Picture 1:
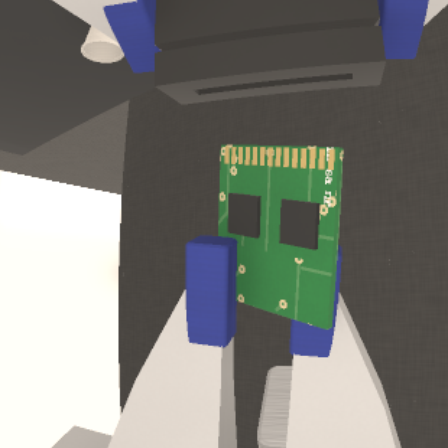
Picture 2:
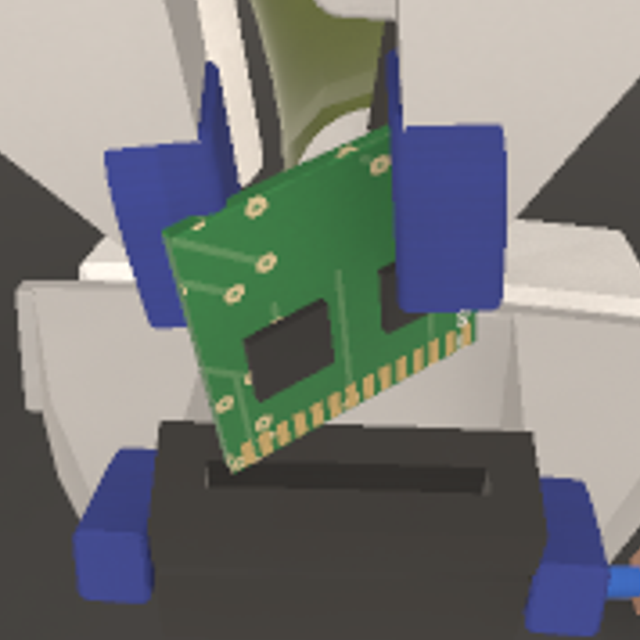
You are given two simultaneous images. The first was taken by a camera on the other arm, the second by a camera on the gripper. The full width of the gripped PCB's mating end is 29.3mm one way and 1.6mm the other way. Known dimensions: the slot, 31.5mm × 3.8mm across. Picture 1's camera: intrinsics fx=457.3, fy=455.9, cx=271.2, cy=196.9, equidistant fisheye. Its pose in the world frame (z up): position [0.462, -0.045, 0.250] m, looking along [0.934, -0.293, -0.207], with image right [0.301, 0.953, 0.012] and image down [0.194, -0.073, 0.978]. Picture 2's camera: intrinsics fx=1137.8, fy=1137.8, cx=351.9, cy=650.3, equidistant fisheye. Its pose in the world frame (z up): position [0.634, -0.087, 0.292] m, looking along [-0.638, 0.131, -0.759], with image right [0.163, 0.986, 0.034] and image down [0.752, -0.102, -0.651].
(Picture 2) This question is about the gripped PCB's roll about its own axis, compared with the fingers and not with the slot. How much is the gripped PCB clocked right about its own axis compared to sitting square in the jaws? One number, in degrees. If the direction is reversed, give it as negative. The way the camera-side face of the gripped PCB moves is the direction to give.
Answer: 32
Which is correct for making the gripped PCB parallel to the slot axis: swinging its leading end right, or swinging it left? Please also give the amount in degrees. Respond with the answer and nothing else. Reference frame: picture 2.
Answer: Left, 6 deg
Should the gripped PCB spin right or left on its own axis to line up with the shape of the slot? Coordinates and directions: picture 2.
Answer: Left
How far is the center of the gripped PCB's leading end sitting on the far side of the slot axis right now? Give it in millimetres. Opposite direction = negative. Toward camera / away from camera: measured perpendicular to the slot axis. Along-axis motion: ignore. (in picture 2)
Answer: -0.3
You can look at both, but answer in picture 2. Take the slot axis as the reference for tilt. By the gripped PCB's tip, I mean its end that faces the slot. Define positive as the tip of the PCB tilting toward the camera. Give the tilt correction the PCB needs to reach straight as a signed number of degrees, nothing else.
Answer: 8
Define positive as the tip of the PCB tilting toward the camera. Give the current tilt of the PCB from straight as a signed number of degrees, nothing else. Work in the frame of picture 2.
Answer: -8
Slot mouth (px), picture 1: (272, 83)
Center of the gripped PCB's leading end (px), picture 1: (276, 145)
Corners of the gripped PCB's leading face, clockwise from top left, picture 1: (220, 144), (338, 147), (343, 147), (226, 144)
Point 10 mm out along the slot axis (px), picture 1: (275, 132)
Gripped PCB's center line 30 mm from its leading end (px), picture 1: (269, 296)
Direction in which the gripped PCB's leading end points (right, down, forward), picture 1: [0.04, -0.99, -0.09]
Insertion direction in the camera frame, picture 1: [-0.06, -1.00, 0.05]
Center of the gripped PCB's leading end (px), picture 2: (354, 400)
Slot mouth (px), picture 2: (348, 476)
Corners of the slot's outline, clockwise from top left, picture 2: (207, 460), (488, 468), (491, 494), (205, 486)
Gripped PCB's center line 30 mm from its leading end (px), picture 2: (332, 184)
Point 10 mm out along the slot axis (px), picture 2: (354, 414)
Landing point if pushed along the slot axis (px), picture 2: (347, 478)
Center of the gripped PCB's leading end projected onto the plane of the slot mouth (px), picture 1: (272, 83)
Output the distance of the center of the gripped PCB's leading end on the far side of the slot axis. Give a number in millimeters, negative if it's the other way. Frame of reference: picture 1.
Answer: 0.3
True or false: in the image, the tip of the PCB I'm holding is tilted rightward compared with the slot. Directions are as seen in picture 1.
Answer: True
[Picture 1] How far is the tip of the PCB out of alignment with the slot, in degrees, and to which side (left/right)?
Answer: 6 degrees, right
